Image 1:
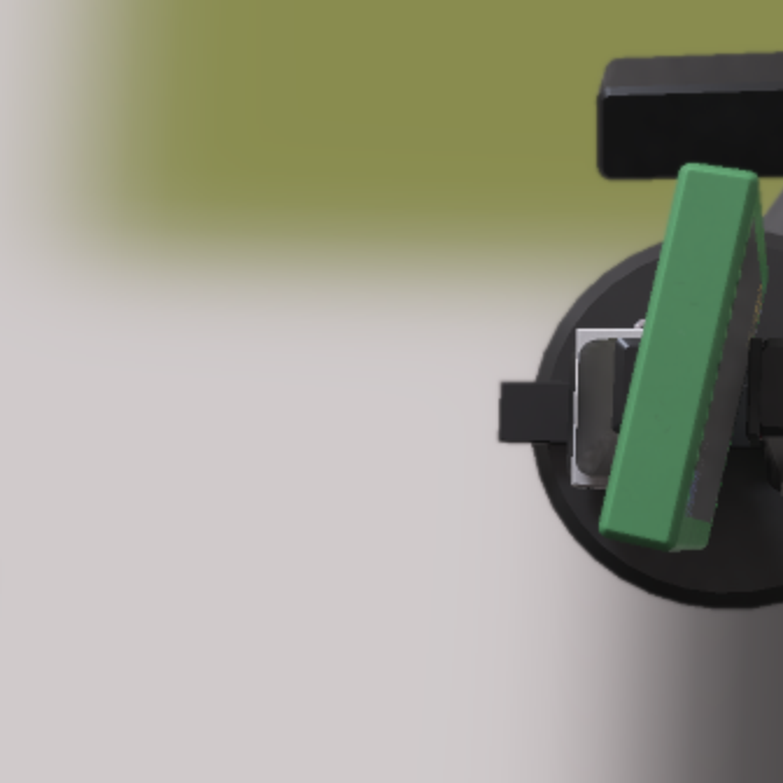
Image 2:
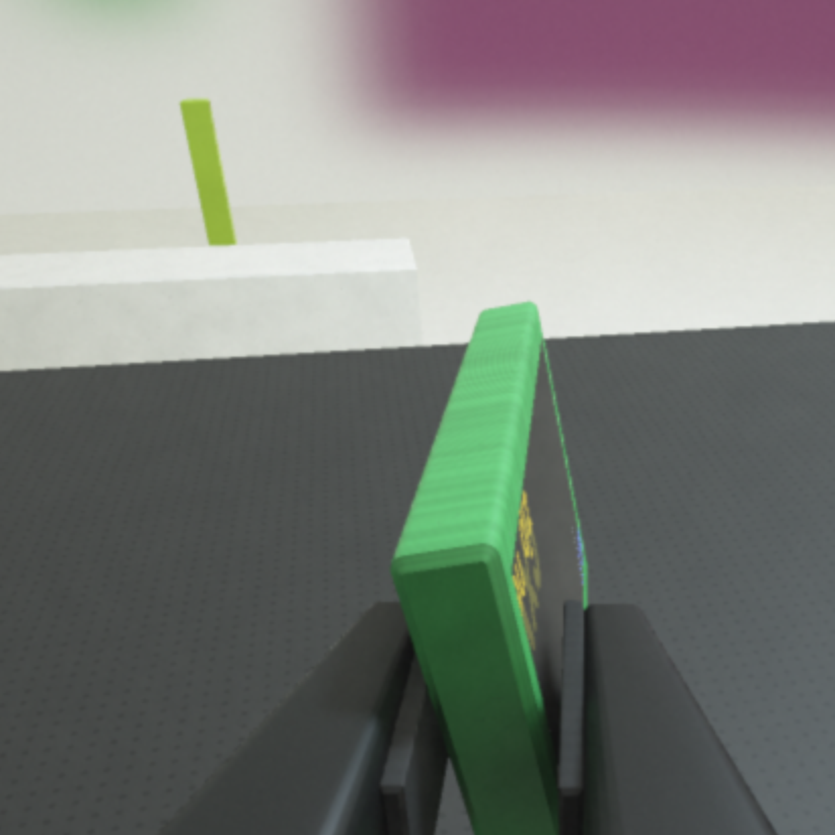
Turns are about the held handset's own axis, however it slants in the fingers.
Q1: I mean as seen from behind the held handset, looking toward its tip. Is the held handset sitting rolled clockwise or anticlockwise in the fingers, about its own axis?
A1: anticlockwise
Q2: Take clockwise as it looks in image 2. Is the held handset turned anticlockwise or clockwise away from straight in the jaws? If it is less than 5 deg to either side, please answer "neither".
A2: anticlockwise
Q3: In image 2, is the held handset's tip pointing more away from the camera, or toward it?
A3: away
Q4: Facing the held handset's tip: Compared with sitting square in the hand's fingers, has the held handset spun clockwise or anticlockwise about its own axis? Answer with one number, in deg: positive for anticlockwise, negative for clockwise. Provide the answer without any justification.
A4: -10
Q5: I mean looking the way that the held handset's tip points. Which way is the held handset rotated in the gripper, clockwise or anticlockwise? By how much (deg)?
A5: 10 deg anticlockwise
